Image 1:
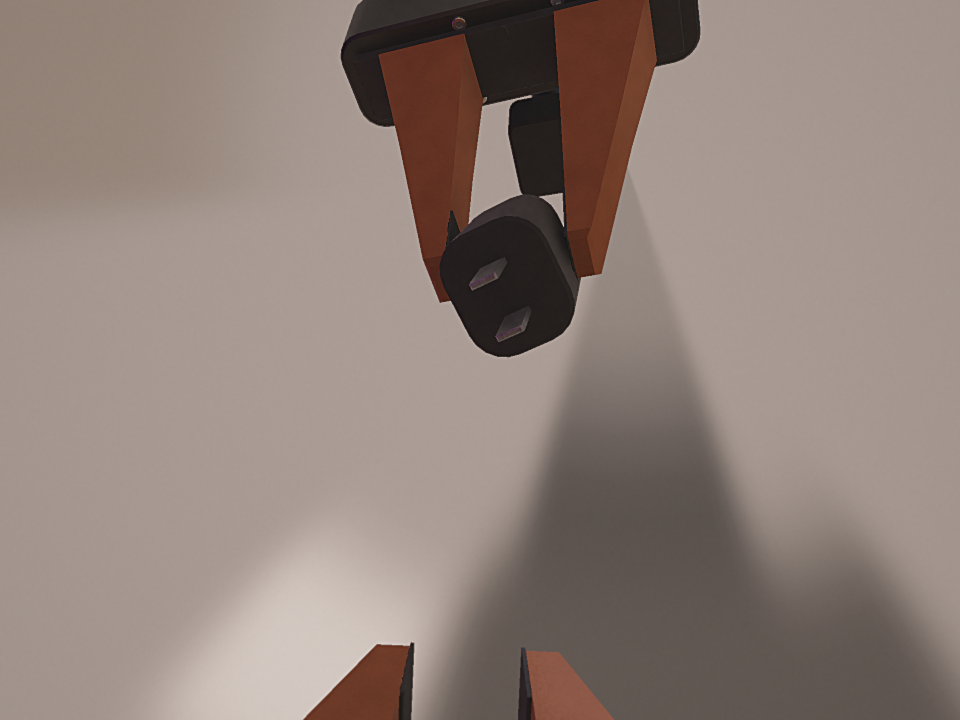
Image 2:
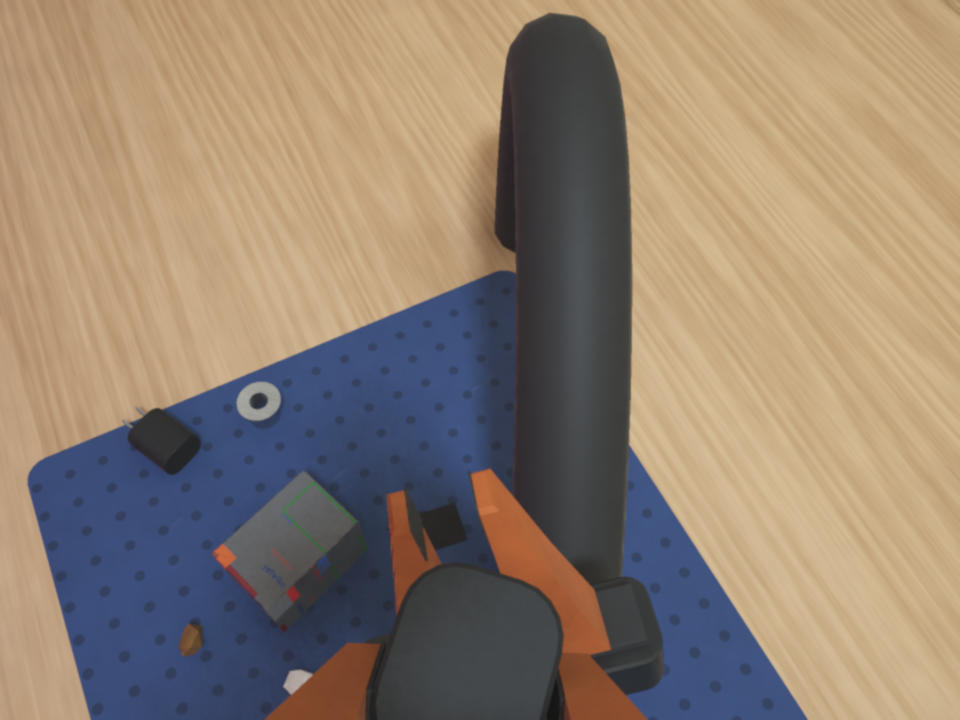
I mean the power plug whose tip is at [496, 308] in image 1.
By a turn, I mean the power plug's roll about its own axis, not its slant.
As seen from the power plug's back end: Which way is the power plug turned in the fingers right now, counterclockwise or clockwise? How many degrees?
clockwise, 15°
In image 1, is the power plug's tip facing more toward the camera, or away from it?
toward
